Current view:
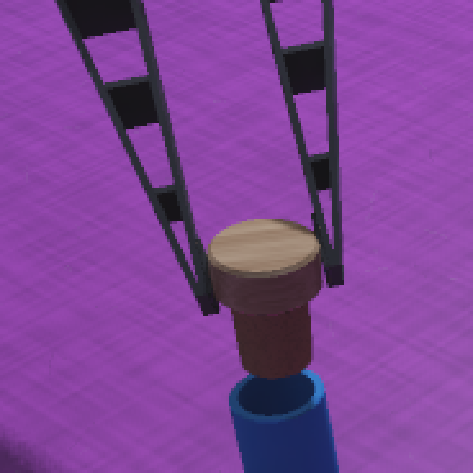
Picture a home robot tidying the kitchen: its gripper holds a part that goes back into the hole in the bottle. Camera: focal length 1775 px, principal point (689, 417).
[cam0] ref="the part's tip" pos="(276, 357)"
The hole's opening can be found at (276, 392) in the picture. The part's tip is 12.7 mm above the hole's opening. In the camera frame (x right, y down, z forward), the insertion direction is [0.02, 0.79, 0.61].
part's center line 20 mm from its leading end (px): (268, 291)
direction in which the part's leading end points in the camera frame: [-0.04, 0.80, 0.60]
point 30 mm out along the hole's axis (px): (256, 295)
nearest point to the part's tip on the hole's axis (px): (268, 352)
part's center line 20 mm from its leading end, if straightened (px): (263, 291)
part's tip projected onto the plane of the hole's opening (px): (284, 398)
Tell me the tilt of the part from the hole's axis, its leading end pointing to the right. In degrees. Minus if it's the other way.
-3
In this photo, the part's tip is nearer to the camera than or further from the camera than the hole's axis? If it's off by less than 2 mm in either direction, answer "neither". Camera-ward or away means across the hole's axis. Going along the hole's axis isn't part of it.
nearer
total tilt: 3°
